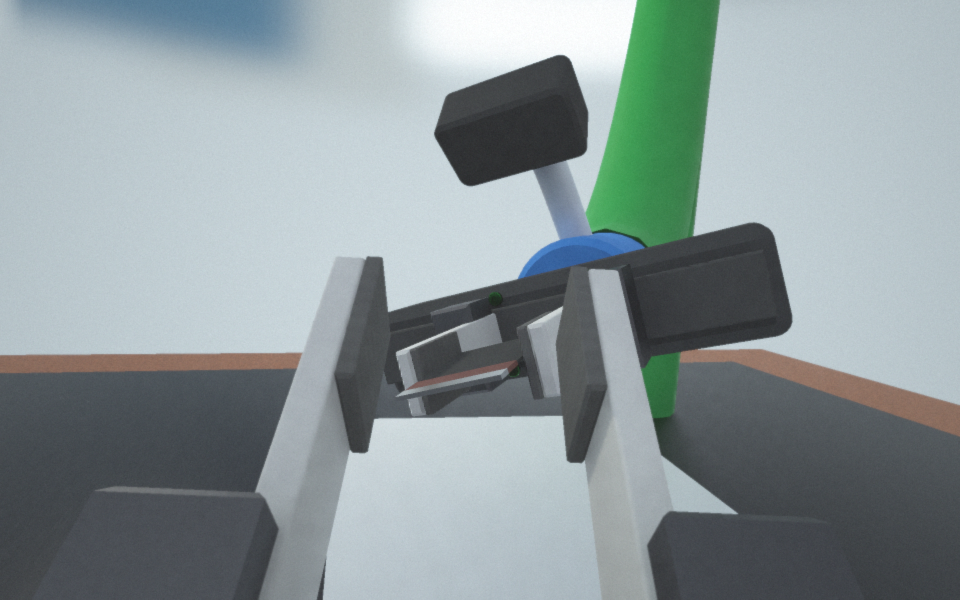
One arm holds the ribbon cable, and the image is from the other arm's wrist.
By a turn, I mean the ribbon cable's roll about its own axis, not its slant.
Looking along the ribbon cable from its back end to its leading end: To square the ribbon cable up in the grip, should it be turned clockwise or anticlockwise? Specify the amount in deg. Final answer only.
anticlockwise, 2°
